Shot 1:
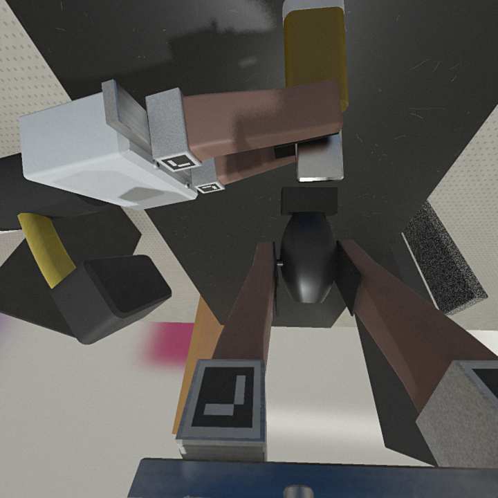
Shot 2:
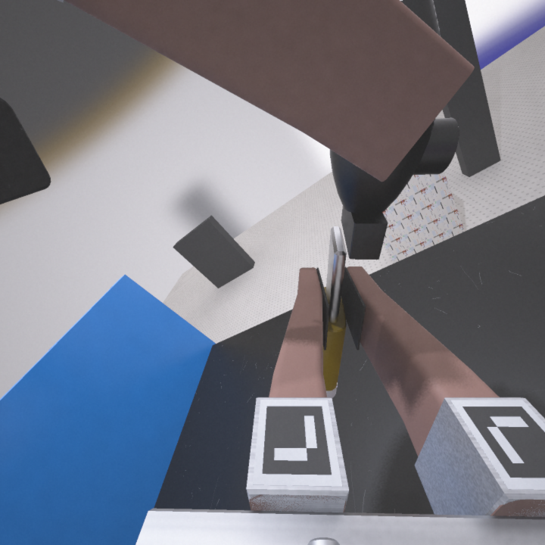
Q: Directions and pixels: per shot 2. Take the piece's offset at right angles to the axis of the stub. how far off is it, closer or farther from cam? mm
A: closer, 3.5 mm
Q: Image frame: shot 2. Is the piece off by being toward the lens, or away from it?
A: Toward the lens, 3.5 mm.
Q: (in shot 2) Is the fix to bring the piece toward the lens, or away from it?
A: Away from the lens, 3.5 mm.
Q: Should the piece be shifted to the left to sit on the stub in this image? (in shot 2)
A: Yes
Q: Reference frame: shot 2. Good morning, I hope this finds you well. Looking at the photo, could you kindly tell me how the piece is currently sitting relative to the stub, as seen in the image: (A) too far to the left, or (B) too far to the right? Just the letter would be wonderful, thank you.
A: B
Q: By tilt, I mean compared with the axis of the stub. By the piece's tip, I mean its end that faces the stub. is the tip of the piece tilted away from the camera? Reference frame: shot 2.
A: yes
